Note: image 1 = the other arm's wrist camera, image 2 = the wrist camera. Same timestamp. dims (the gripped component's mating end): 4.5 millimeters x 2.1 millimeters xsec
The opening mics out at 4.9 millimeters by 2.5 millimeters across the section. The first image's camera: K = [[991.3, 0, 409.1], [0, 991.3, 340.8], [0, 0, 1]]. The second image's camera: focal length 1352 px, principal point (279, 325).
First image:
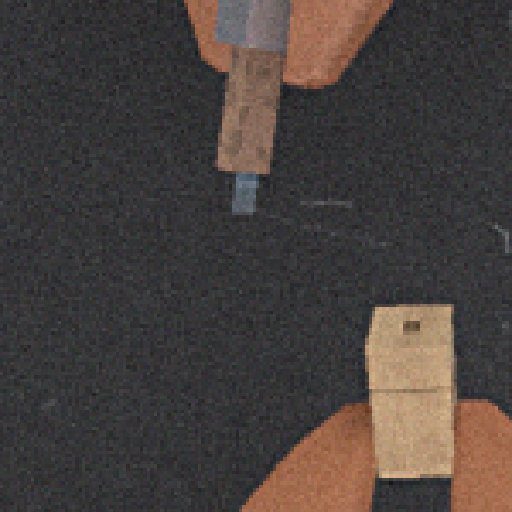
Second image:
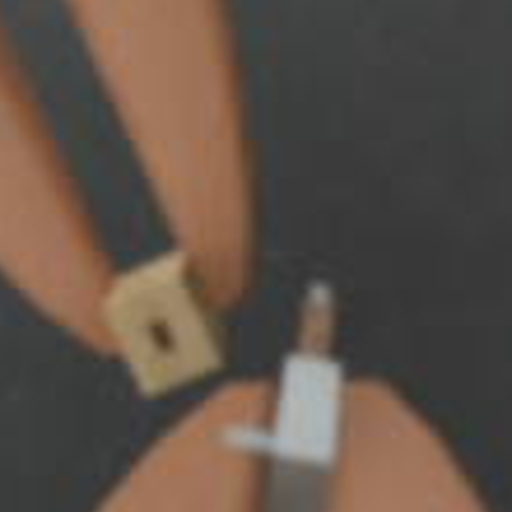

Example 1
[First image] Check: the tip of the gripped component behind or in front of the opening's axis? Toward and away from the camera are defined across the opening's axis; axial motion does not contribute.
behind
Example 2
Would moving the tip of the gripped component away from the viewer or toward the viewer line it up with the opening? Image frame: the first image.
toward
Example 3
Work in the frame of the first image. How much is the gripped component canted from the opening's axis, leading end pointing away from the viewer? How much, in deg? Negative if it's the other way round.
-11
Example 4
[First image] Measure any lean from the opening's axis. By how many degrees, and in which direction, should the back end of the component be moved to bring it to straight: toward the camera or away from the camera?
11°, toward the camera
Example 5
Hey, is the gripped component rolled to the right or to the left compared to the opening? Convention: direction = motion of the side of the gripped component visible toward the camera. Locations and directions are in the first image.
left
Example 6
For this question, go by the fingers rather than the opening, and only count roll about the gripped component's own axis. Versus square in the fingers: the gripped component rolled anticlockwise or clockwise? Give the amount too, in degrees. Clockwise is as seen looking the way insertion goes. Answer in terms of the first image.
Can't tell exactly from this view: probably between 25° clockwise and 12° anticlockwise. I'd look again from closer, or from another side.
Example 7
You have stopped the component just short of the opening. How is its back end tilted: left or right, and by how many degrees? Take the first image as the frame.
Right, 15°
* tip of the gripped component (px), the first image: (237, 211)
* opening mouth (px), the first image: (410, 325)
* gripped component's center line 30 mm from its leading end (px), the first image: (264, 6)
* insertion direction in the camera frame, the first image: [0.07, 0.89, 0.44]
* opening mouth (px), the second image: (162, 337)
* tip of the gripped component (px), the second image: (318, 299)
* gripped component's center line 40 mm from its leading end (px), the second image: (296, 482)
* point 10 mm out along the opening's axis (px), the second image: (157, 354)
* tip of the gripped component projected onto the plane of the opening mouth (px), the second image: (311, 270)
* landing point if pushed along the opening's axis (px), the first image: (255, 330)
